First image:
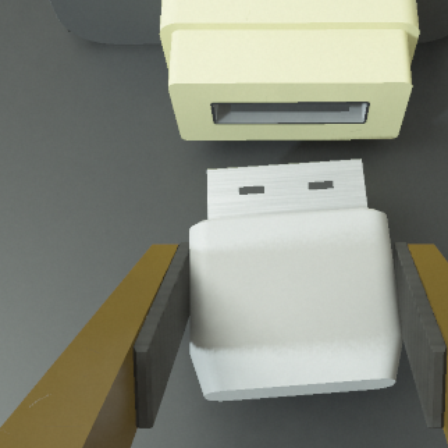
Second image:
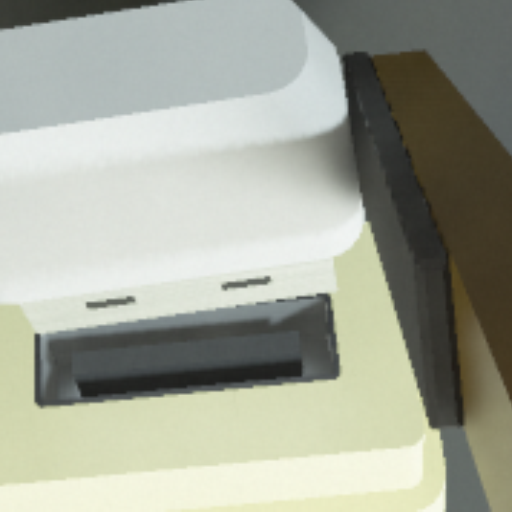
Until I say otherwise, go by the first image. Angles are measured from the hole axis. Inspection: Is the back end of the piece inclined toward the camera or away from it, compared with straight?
The back end is inclined 2° toward the camera.
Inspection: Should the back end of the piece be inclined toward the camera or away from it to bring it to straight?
The back end should be inclined 2° away from the camera.
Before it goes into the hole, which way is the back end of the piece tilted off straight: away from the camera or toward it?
The back end is tilted 2° toward the camera.
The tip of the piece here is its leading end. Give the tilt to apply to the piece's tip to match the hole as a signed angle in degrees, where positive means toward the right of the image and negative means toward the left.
+3°
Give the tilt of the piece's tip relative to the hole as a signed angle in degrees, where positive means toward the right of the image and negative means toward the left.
-3°
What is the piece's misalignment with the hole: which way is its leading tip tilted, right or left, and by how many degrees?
Left, 3 degrees
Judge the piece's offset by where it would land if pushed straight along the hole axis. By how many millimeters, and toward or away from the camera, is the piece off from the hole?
2.0 mm away from the camera.
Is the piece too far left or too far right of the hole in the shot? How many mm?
Left, 1.0 mm
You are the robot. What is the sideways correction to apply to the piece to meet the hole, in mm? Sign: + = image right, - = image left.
+1.0 mm
